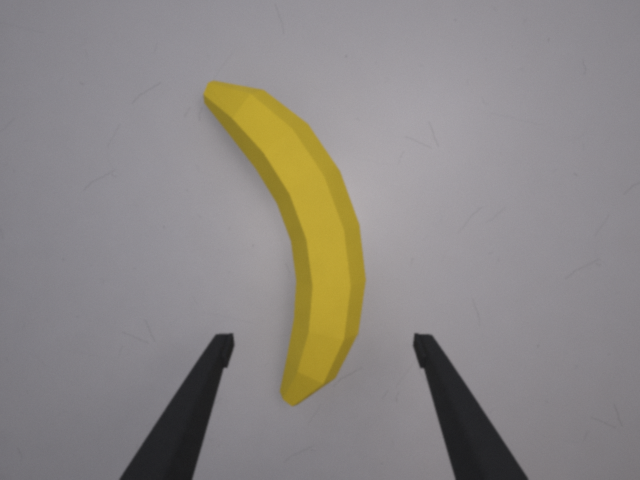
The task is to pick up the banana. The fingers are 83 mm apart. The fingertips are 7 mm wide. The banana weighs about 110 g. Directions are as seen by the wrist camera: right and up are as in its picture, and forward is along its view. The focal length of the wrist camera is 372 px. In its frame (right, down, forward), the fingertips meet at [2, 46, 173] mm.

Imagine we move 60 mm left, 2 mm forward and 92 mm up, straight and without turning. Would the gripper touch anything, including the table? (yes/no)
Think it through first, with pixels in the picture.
Path of the gripper's tip: [323, 338] to [196, 141]
Height above the table: 36 mm to 26 mm
After 56 mm, a finger hits the banana at [346, 243].
Answer: yes

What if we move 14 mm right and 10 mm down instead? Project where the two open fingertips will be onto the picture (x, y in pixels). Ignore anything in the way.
[265, 360] and [444, 361]

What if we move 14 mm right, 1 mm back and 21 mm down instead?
[264, 385] and [444, 385]

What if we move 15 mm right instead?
[266, 338] and [445, 339]

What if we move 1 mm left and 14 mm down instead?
[231, 368] and [409, 369]

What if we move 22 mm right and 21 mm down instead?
[281, 383] and [460, 384]
